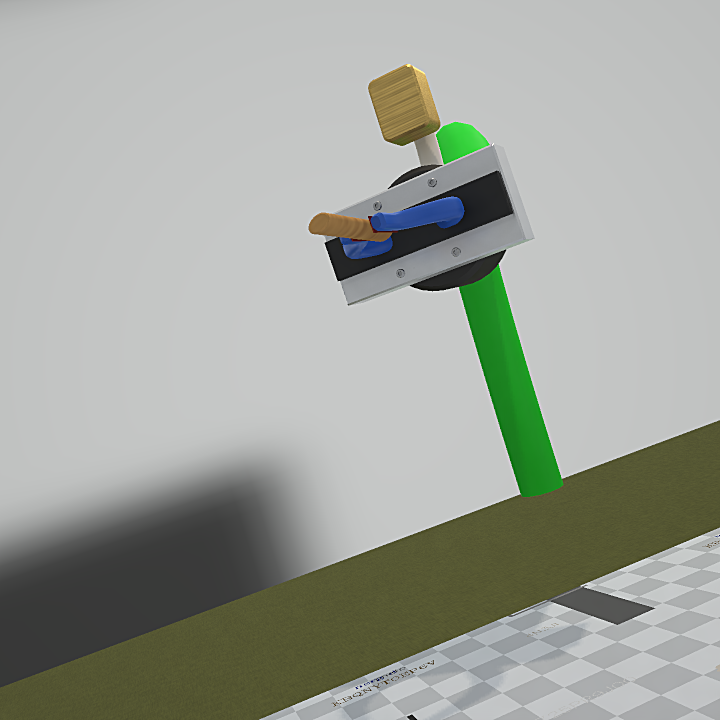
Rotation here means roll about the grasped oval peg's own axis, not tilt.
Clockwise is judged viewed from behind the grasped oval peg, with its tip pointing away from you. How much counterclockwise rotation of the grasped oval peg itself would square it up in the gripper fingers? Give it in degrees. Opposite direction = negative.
19

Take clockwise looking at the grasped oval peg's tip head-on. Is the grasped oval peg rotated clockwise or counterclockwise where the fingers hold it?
counterclockwise
